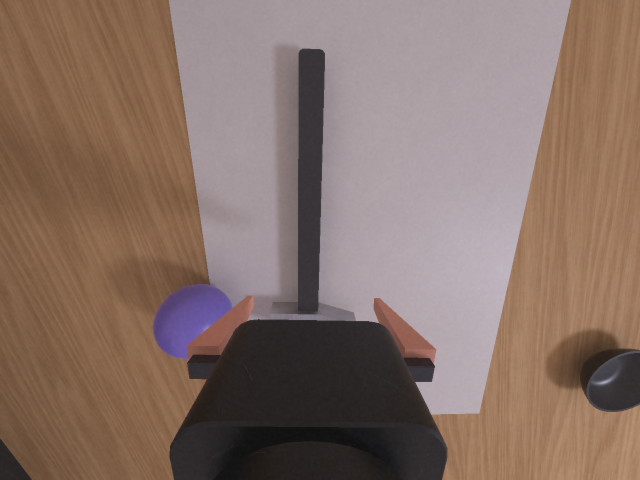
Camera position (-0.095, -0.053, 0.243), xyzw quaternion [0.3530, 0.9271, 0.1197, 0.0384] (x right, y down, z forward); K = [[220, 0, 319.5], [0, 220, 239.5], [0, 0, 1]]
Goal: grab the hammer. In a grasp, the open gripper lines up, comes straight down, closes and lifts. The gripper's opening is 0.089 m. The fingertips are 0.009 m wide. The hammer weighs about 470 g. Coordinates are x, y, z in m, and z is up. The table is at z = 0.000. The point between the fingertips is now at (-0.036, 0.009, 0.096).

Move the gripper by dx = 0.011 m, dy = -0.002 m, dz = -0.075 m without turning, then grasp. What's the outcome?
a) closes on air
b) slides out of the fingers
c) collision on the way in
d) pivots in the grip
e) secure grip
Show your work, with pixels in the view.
Open fingertips: (264, 269) and (347, 271)
Their height above the table: 0.022 m
Way in: clear.
Between the pads: nothing. They close 0.002 m short of it.
Answer: a
